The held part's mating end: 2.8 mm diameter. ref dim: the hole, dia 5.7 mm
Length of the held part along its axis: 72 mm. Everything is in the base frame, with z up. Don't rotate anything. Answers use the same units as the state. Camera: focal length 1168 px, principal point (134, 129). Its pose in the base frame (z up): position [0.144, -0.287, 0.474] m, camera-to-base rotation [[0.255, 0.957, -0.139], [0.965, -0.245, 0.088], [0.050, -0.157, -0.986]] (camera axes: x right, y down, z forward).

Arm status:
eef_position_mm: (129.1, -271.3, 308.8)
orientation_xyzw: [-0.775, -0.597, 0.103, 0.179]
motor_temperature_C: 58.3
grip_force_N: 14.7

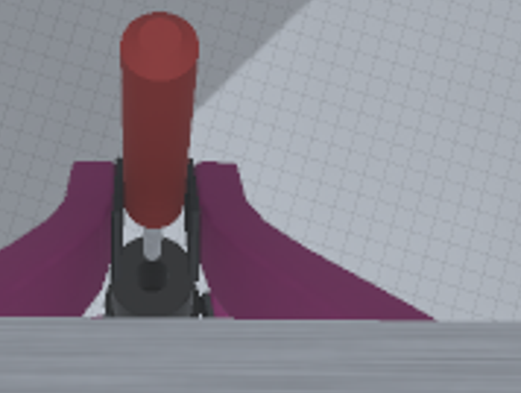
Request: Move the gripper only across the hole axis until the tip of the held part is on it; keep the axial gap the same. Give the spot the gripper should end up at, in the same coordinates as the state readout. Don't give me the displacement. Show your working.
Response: Now at (129.1, -271.3, 308.8)
Move by (0.7, -0.2, 0.2)
x: 129.1 + 0.7 = 129.8
y: -271.3 - 0.2 = -271.5
z: 308.8 + 0.2 = 309.0
Final answer: (129.8, -271.5, 309.0)
